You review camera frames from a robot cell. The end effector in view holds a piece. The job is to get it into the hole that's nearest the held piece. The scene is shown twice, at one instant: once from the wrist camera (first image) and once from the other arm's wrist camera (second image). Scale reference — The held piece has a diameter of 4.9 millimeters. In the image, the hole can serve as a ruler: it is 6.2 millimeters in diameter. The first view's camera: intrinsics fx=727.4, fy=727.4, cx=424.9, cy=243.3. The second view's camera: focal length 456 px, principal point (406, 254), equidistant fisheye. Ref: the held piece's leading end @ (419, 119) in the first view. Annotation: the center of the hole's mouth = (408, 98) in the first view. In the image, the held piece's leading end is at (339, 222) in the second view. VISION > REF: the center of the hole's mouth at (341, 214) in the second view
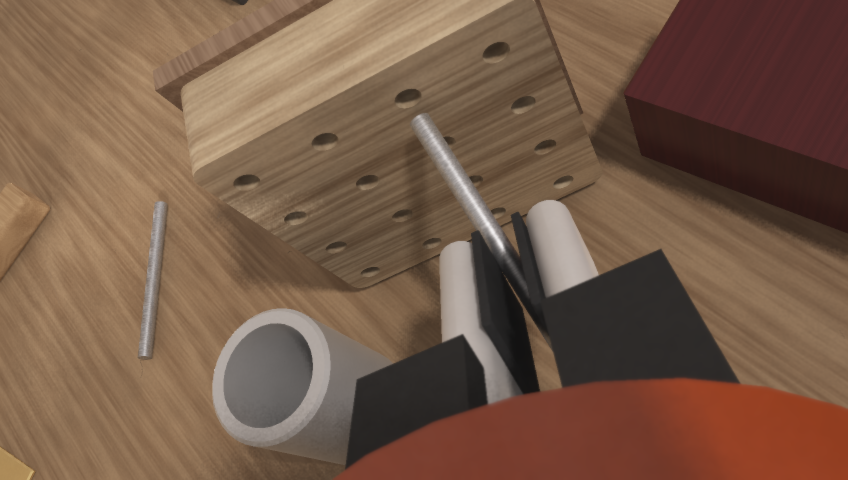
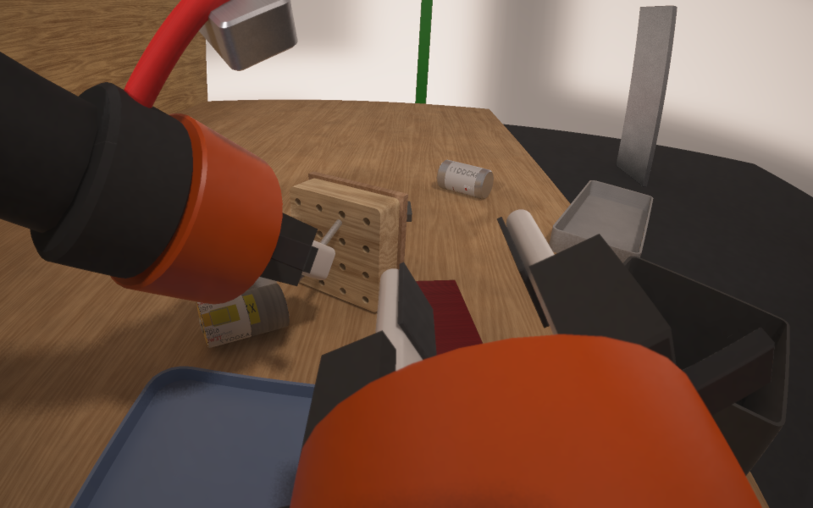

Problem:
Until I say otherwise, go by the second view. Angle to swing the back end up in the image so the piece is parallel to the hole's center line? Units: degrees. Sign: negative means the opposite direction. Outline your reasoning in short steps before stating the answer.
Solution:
Tip at (339, 222)
20 mm back along its center line: (326, 239)
If it were straight, that would be at (321, 231)
The difference has a component of 9.2 px down in the image
At about 1.44 px/mm, that's 9.2 / 1.44 = 6.4 mm
Its back end leans asin(6.4 / 20) = 19° that way, so its tip points up in the image
=> 19
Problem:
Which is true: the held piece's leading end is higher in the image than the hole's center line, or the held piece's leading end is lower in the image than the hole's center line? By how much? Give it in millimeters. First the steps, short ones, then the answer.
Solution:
Tip at (339, 222), hole at (341, 214)
Gap along the axis ≈ 2.6 mm
Pushed straight in, it lands at (341, 221)
Its miss has a component of 5.6 px down in the image
Scale that way ≈ 1.37 px/mm
Offset = 5.6 / 1.37 = 4.1 mm
=> Lower, 4.1 mm
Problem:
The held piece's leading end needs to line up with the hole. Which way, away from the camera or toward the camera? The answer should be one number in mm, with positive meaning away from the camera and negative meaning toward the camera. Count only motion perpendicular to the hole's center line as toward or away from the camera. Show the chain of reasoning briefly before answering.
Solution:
The second view: tip at (339, 222), hole at (341, 214)
The first view: tip at (419, 119), hole at (408, 98)
Let g be the gap along the axis, d the offset away from the second view's camera, and s the offset downward in the second view
s ≈ 4.1 mm
In the second view it looks 4.1 mm out along the axis: 0.68 g + 0.73 d - 0.01 s = 4.1
In the first view it looks 0.8 mm across the axis (right is positive): -0.68 d + 0.73 s = 0.8
Solving: g = 2.6 mm, d = 3.2 mm
=> -3.2
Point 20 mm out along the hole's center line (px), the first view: (432, 169)
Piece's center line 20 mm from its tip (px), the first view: (464, 191)
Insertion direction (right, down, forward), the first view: [-0.27, -0.84, 0.47]
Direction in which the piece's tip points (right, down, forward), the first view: [-0.50, -0.83, 0.25]
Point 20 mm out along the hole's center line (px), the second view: (324, 223)
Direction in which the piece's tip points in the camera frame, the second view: [0.35, -0.65, 0.68]
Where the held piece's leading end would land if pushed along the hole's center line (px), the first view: (416, 111)
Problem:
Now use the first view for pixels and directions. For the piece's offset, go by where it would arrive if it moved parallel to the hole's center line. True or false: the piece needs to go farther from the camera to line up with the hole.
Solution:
False
